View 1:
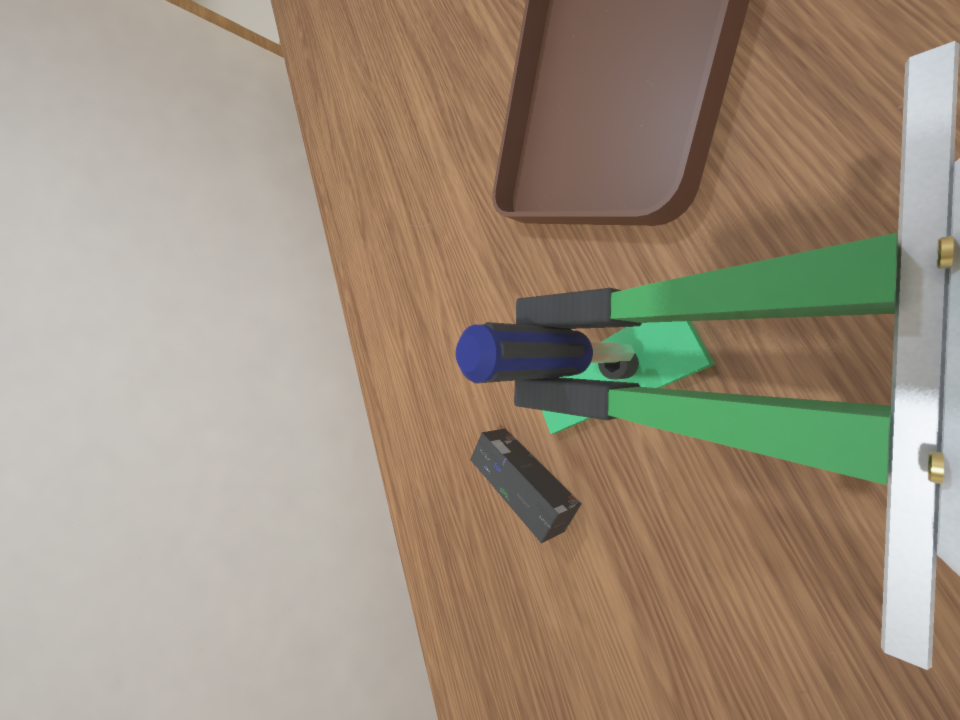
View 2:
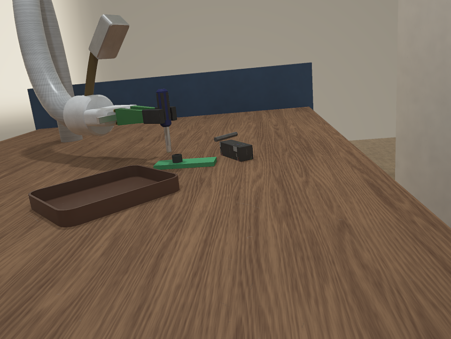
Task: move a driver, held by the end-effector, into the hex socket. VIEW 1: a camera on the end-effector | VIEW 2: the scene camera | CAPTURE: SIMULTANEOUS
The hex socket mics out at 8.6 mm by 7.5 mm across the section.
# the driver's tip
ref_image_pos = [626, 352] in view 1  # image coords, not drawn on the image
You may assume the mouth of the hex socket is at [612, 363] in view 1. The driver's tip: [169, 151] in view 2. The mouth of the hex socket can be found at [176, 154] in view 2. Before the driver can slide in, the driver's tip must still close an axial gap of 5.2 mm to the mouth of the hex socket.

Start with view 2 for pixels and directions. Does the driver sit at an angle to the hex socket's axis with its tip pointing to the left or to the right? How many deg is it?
0°
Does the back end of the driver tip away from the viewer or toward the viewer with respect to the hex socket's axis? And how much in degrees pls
1° away
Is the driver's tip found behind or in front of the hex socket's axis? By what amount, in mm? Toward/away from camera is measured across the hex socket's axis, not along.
2.6 mm behind
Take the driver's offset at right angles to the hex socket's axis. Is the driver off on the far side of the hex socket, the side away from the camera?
Yes
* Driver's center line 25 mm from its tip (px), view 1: [595, 352]
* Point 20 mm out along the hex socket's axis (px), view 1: [587, 363]
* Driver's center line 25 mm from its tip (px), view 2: [167, 134]
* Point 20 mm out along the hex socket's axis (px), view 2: [175, 141]
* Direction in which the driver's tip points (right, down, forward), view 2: [0.09, 0.97, 0.24]
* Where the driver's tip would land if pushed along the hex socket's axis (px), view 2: [169, 155]
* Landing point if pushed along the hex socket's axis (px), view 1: [632, 352]
